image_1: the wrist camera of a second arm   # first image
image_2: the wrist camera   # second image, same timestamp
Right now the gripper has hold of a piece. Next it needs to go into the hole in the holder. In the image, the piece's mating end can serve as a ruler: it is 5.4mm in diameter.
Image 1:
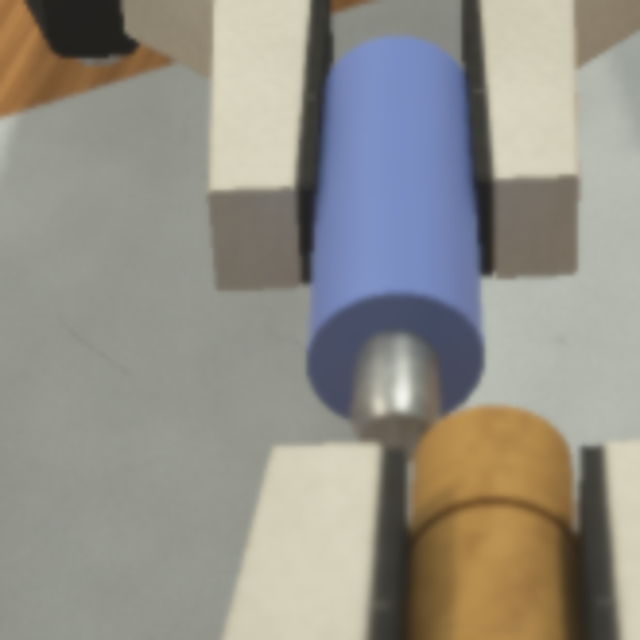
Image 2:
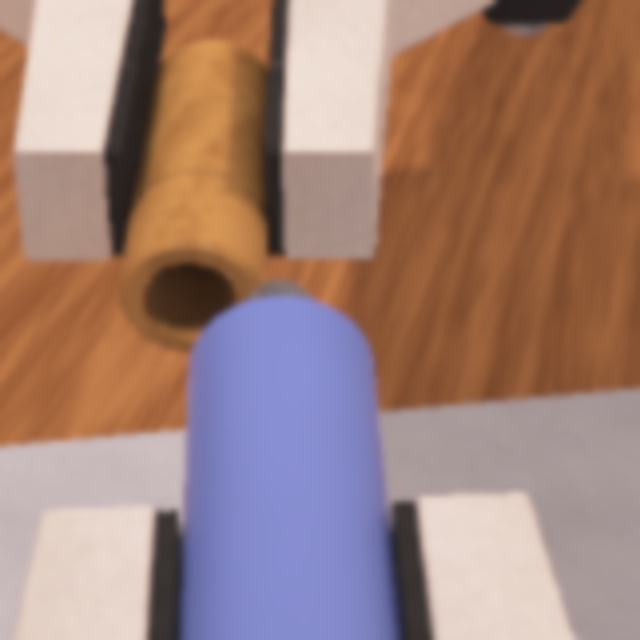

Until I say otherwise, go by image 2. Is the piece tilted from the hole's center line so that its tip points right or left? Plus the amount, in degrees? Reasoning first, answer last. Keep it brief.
Tip at (278, 306)
20 mm back along its center line: (287, 557)
If it were straight, that would be at (268, 568)
The difference has a component of 17.6 px right
At about 18.73 px/mm, that's 17.6 / 18.73 = 0.9 mm
Its tail end leans asin(0.9 / 20) = 3° that way, so its tip points left
So: Left, 3°

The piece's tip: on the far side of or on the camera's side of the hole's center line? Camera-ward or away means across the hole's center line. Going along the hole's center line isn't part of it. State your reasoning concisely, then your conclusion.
Image 2: tip at (278, 306), hole at (190, 301)
Image 1: tip at (396, 438), hole at (492, 462)
Let g be the gap along the axis, d the offset away from image 2's camera, and s the offset to the right in image 2
s ≈ 5.7 mm
In image 2 it looks -0.3 mm out along the axis: 0.66 g + 0.75 d - 0.03 s = -0.3
In image 1 it looks 1.4 mm out along the axis: 0.71 g - 0.7 d - 0.07 s = 1.4
Solving: g = 1.3 mm, d = -1.3 mm
So: Camera's side

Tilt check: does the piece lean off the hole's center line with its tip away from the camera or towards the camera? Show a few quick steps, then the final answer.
If it were straight, the piece would be seen about 42° from end-on
It's seen about 39° from end-on
Its tail end leans 42 - 39 = 3° towards the camera, so its tip points away from the camera
So: Away
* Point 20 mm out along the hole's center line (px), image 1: (492, 240)
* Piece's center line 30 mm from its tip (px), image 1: (396, 125)
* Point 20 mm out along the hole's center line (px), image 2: (162, 557)
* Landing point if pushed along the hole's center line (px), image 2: (279, 292)
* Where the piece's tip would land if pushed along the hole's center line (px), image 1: (394, 454)

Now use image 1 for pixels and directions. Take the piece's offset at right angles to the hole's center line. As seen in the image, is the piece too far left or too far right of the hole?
Too far left
